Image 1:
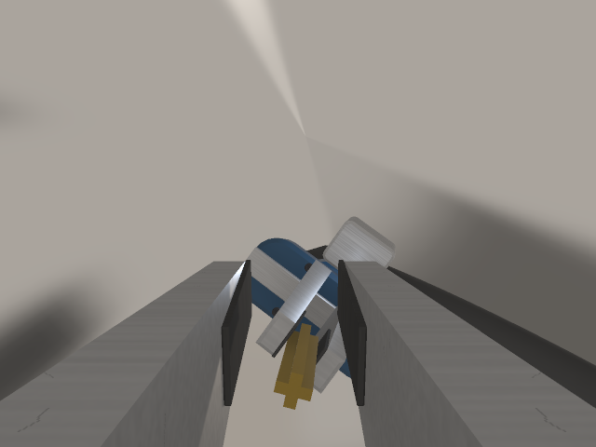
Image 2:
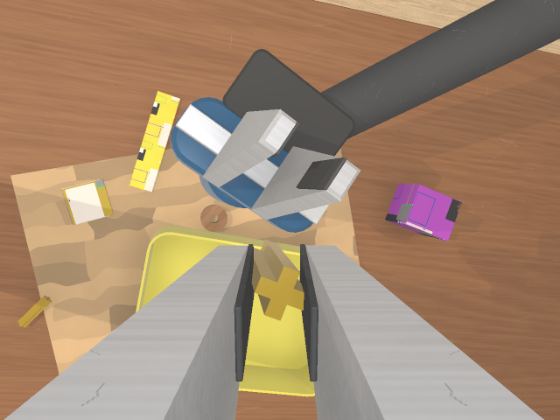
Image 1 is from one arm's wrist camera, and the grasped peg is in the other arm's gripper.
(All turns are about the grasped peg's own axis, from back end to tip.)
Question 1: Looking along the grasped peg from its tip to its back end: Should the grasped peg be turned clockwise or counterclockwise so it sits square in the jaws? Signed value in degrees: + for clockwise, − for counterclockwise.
+22.1
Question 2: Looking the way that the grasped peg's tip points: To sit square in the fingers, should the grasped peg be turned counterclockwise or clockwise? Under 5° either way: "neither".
counterclockwise
